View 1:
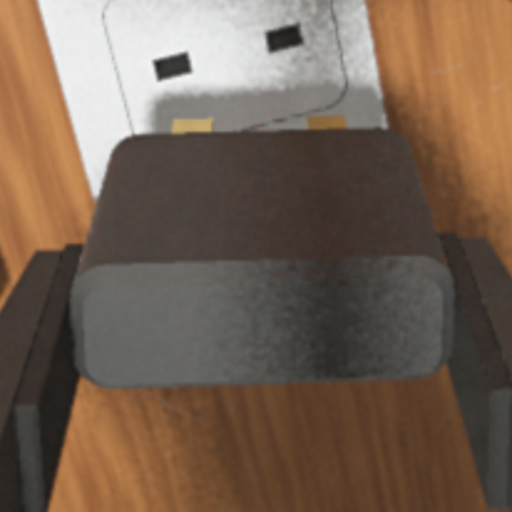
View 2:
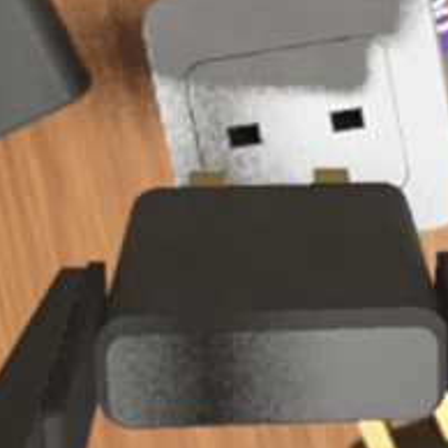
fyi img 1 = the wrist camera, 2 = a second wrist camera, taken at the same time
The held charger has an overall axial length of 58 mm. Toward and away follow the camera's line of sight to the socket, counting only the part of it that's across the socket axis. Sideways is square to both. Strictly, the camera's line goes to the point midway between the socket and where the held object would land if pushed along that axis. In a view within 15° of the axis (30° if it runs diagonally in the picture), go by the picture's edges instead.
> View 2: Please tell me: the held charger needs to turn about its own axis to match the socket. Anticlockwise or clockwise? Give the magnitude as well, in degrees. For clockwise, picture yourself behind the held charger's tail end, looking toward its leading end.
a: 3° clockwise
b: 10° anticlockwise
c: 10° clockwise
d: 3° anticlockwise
b
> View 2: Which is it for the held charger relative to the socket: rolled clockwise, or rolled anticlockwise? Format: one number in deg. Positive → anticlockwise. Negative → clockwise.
-10
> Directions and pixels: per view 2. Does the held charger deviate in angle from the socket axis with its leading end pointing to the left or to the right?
Left
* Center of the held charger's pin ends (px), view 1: [259, 127]
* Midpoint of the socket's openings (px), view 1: [228, 52]
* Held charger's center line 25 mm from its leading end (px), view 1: [261, 197]
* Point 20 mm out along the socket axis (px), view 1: [244, 98]
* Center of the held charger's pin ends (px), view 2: [269, 178]
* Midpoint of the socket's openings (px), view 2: [295, 127]
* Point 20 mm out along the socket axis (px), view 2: [283, 159]
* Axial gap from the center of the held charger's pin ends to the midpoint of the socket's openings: 30.6 mm
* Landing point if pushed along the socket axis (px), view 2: [290, 126]
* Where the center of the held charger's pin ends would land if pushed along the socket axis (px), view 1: [234, 52]
